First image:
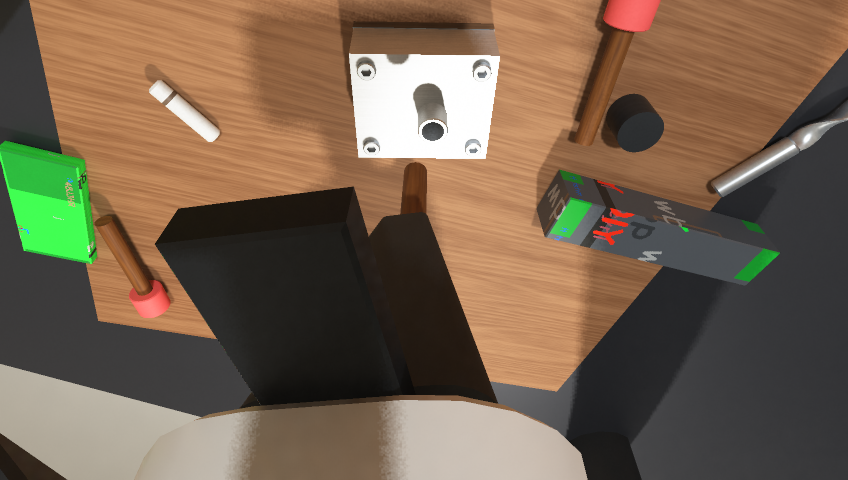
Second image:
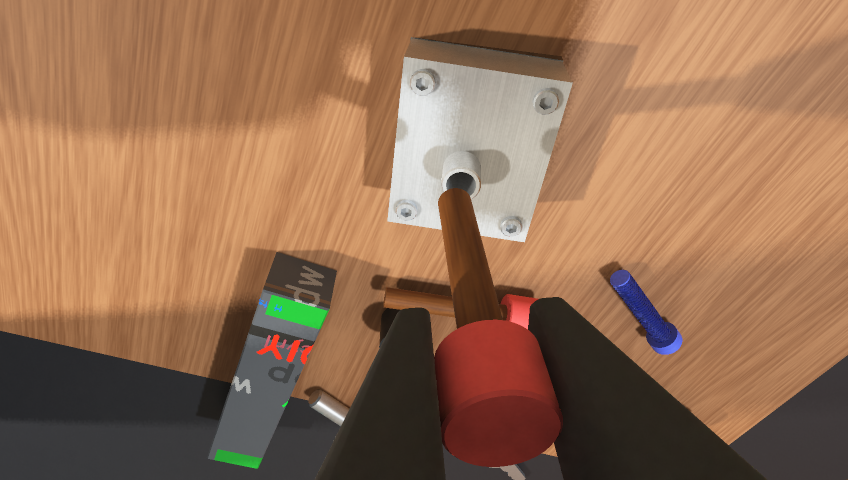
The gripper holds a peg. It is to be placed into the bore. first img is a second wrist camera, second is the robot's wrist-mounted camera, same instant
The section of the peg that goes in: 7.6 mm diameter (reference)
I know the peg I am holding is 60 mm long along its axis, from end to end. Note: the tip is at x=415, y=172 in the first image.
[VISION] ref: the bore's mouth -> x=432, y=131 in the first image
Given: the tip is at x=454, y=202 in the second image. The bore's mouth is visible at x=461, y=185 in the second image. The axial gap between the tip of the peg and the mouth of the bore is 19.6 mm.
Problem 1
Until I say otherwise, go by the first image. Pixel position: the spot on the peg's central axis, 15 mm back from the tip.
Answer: x=414, y=198

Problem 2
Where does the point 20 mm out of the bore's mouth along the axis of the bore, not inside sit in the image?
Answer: x=434, y=168

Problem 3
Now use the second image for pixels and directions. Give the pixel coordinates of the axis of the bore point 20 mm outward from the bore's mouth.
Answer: x=459, y=226

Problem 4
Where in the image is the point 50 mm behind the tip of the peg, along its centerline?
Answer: x=490, y=374

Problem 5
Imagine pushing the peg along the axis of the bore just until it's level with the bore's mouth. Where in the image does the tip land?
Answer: x=457, y=164

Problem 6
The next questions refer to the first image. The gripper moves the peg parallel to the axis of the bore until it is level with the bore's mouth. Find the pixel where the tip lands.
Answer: x=415, y=136

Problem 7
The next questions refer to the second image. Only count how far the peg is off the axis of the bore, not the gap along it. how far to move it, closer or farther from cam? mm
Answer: farther, 6.3 mm

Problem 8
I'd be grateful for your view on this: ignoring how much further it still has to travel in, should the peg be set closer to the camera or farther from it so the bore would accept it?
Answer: farther

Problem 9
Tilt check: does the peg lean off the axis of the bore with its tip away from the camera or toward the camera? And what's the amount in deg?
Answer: Away, 1.0°

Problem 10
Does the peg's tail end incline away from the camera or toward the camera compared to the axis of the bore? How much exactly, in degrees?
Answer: Toward, 1.0°

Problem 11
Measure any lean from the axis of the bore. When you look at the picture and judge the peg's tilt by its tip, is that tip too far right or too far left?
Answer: The tip is too far left.
